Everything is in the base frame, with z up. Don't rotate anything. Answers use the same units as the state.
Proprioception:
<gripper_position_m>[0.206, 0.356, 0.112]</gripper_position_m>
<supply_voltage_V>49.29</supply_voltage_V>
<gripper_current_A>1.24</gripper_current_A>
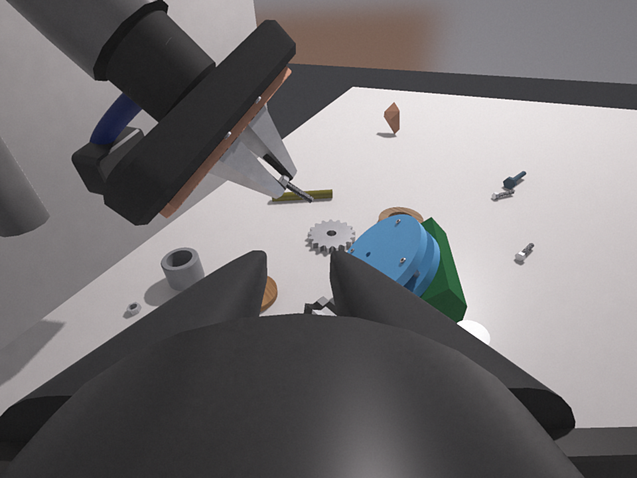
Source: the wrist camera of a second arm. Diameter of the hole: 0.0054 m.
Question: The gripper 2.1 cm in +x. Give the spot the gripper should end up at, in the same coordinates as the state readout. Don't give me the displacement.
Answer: [0.227, 0.356, 0.112]

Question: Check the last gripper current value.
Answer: 1.24 A
